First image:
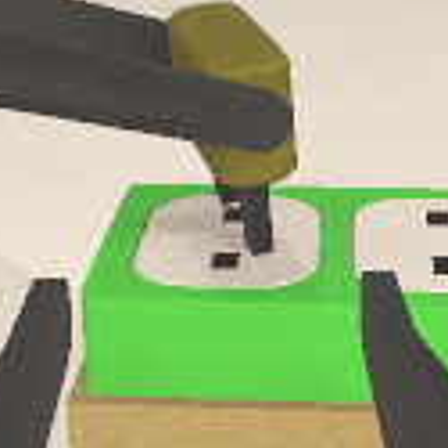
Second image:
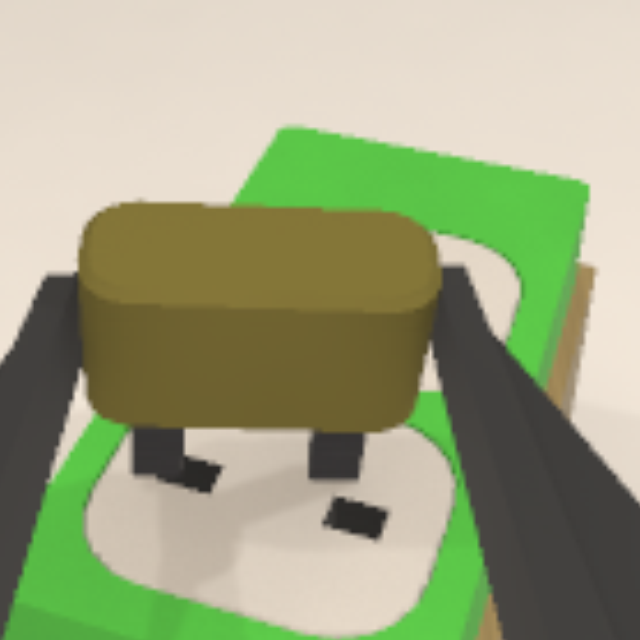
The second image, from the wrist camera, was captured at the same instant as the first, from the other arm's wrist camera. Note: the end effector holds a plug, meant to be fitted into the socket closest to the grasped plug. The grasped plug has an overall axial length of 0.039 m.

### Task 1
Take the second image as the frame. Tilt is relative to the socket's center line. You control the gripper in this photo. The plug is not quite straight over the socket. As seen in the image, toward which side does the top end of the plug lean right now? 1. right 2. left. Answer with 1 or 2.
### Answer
1
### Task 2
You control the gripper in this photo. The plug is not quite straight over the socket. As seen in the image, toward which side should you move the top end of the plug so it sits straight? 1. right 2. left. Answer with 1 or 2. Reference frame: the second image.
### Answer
2
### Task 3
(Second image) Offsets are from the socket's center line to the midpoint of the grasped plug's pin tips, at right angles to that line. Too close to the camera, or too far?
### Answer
Too far.
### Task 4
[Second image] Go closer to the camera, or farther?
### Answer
Closer.
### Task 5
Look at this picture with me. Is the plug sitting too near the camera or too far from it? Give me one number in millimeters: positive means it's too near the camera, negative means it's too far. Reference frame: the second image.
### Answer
-3.5 mm
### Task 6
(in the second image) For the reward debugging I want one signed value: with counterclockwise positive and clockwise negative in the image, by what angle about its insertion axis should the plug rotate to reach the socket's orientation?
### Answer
-21°
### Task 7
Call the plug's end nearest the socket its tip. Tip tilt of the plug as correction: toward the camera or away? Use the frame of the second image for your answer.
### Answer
As correction, the tip should be tilted 6° toward the camera.
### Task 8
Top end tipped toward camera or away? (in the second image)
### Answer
toward
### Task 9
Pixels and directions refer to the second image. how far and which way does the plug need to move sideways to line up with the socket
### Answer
3.1 mm right
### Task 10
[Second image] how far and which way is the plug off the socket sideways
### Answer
3.1 mm left
